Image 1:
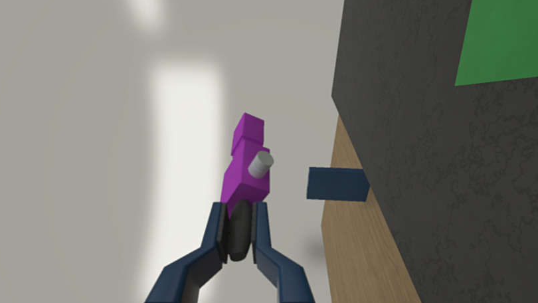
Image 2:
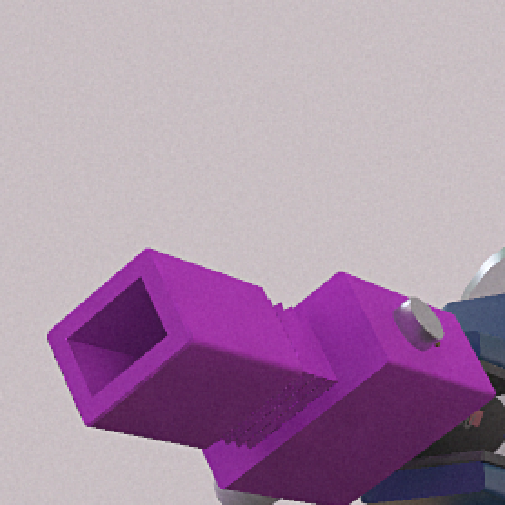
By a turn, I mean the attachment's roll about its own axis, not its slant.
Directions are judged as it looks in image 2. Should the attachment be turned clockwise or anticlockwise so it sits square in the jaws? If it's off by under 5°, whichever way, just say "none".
clockwise
